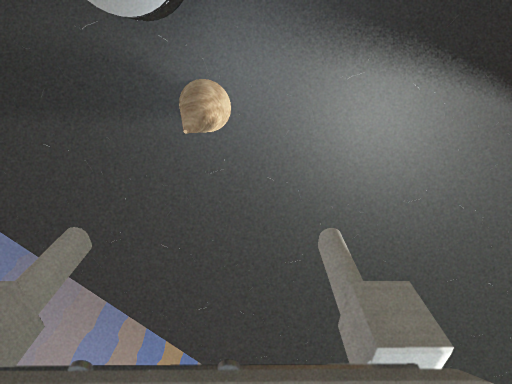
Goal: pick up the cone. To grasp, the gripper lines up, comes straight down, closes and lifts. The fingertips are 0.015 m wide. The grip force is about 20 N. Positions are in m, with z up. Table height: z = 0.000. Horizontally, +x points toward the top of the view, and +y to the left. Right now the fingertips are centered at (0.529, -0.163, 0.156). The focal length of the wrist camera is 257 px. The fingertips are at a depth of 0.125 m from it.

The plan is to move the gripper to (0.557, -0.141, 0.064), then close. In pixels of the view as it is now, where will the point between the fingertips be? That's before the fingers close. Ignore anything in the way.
(191, 128)

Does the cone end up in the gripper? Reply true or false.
true

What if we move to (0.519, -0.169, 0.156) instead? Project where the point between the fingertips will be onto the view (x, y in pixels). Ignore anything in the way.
(221, 253)

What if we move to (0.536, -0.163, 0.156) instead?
(204, 226)

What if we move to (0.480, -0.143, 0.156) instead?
(180, 304)

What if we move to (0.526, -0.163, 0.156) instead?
(206, 242)

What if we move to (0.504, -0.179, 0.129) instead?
(243, 241)

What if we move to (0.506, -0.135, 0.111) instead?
(178, 220)

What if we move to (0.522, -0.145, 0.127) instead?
(184, 214)

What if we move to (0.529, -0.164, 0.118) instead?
(218, 197)
